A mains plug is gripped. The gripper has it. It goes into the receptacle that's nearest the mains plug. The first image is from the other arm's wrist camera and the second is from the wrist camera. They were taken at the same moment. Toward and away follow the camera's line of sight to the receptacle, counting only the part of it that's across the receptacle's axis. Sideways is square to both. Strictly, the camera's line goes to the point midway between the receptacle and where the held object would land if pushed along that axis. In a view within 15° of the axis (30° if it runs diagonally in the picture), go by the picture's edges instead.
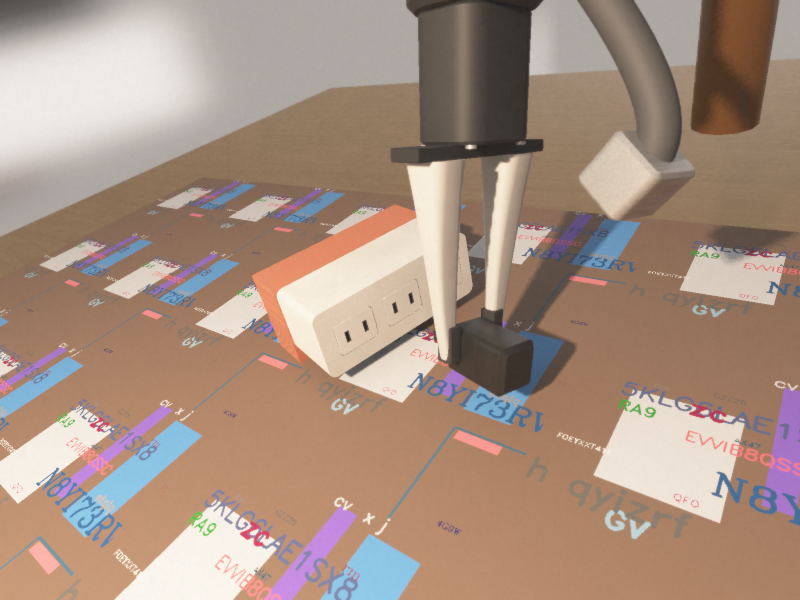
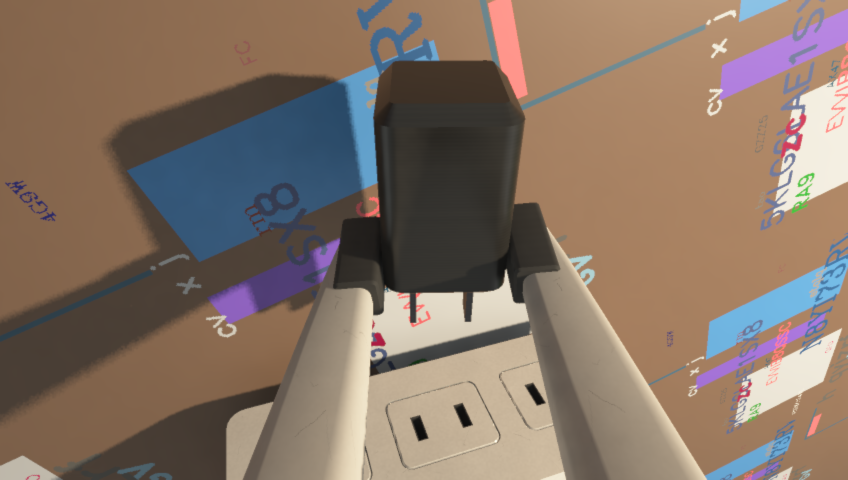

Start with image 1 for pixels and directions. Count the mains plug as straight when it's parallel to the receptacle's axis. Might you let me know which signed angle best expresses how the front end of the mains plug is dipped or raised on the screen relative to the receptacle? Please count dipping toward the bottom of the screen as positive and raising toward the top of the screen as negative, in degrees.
+2°
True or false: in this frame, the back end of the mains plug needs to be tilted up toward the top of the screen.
False
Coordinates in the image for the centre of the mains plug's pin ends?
[443, 330]
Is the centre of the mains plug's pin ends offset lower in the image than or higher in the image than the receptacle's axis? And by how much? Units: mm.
2.5 mm lower
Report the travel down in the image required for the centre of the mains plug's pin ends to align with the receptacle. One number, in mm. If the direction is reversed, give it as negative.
-2.5
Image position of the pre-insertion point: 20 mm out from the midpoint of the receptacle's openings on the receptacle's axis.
[424, 314]
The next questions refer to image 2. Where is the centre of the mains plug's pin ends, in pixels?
[440, 313]
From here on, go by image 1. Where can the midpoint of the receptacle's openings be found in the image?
[403, 303]
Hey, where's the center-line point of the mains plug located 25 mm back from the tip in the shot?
[473, 346]
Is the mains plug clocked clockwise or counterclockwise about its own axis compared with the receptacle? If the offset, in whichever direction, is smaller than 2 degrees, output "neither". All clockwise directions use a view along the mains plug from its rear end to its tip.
Clockwise
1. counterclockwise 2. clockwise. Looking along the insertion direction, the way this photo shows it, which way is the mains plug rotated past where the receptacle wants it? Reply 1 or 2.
2
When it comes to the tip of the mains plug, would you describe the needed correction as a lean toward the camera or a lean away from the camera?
Toward
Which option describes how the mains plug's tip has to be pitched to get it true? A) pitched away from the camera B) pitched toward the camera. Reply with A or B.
B
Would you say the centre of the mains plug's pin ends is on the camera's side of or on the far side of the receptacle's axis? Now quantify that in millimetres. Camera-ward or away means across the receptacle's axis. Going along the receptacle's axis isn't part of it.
2.1 mm to the far side
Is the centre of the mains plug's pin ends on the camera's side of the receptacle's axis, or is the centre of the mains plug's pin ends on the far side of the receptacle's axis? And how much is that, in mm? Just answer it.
2.1 mm to the far side
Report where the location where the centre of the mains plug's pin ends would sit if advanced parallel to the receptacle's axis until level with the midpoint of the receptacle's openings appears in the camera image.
[403, 307]
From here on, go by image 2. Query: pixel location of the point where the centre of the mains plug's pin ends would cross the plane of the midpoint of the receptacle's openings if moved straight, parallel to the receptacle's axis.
[439, 411]
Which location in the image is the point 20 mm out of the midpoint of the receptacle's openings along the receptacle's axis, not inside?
[441, 372]
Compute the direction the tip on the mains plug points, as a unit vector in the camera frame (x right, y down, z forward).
[0.00, 0.79, 0.61]
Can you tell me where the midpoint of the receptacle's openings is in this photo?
[441, 421]
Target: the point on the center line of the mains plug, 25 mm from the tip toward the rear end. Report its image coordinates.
[442, 228]
